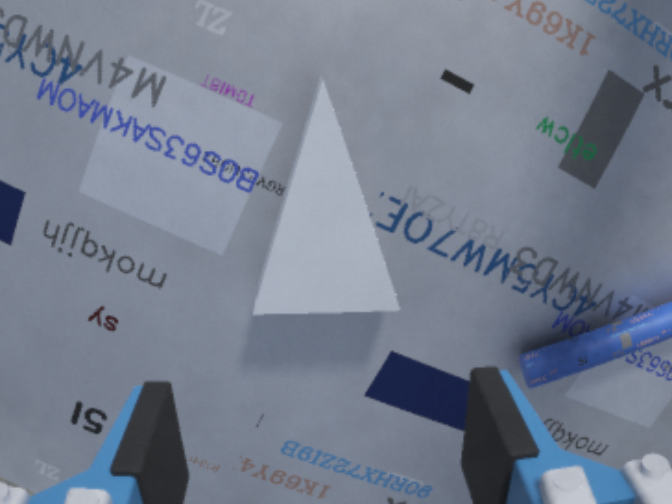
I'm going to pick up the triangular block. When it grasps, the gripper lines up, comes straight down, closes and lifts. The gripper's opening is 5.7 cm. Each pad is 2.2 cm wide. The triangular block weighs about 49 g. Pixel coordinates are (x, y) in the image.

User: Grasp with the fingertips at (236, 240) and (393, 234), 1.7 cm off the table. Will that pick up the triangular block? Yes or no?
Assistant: Yes
